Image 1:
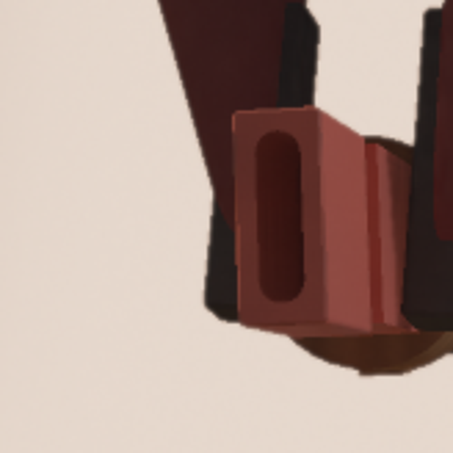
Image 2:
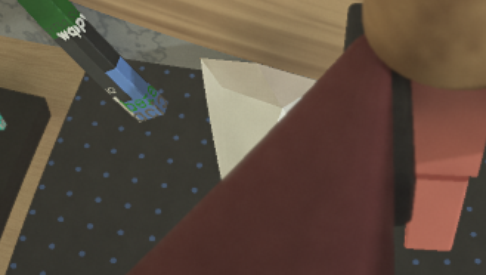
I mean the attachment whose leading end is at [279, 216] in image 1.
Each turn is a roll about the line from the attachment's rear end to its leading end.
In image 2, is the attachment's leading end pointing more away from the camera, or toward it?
Away
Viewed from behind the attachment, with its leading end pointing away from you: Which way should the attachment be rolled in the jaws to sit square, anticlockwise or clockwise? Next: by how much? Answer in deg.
Anticlockwise, 5°
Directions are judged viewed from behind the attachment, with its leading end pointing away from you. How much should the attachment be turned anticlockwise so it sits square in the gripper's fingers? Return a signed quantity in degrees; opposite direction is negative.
5
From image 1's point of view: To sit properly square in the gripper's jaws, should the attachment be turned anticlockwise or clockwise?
Clockwise
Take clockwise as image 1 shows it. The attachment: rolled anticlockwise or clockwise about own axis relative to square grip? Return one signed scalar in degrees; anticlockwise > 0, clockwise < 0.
5
